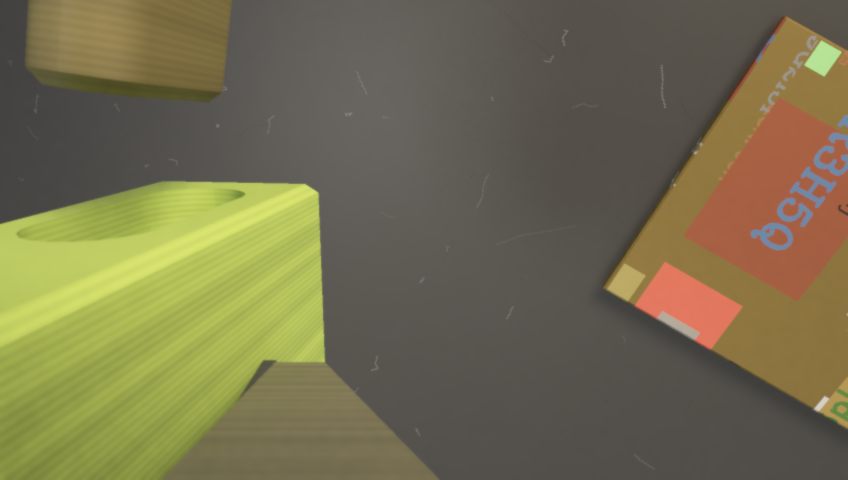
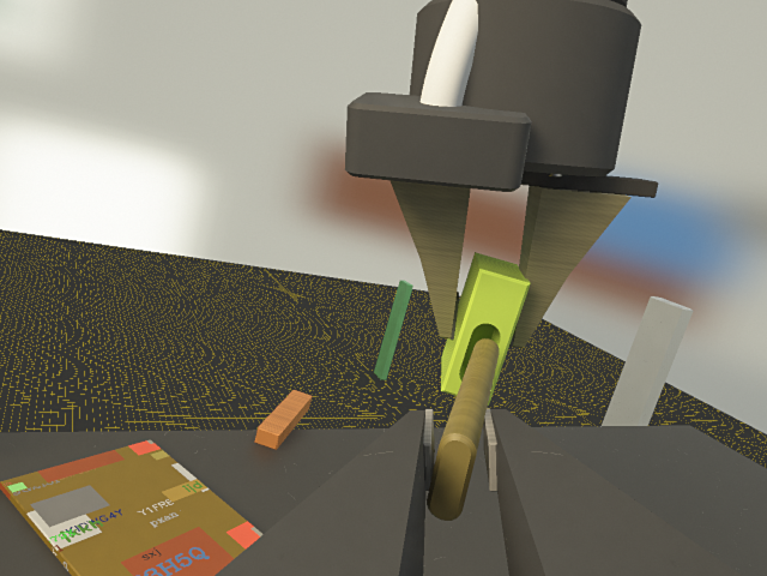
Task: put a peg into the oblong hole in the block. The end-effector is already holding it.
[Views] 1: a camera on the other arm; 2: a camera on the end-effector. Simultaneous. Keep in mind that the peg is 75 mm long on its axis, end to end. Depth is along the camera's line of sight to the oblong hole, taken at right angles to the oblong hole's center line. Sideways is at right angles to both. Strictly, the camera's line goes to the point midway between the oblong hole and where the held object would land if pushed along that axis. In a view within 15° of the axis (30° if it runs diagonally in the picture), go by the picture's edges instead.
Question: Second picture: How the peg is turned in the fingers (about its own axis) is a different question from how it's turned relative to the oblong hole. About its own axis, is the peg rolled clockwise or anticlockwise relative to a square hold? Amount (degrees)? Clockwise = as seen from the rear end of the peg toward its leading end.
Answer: 14° clockwise
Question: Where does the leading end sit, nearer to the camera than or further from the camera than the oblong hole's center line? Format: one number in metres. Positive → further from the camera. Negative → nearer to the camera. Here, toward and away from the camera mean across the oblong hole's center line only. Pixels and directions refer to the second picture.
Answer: +0.0016
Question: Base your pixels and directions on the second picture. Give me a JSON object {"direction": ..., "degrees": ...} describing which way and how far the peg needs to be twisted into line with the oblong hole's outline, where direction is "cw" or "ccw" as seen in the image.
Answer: {"direction": "cw", "degrees": 5}
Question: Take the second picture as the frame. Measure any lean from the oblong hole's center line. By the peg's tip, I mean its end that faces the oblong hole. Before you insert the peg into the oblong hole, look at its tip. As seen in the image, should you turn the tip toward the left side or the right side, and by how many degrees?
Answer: The left side, 9 degrees
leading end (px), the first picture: (137, 94)
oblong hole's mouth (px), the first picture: (147, 209)
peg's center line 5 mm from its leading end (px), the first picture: (141, 38)
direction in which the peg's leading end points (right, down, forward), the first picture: [-0.15, 0.97, 0.17]
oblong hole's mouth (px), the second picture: (479, 355)
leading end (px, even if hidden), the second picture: (482, 368)
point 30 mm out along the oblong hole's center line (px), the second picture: (484, 384)
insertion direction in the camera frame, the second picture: [0.11, -0.20, 0.97]
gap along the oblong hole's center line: 0.0104 m
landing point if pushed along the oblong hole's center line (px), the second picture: (480, 359)
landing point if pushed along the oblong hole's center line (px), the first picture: (147, 207)
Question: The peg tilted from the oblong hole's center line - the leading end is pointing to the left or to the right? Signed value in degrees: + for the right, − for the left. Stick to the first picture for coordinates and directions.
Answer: -9
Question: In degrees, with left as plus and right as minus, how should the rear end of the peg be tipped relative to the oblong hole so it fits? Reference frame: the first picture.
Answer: +9°
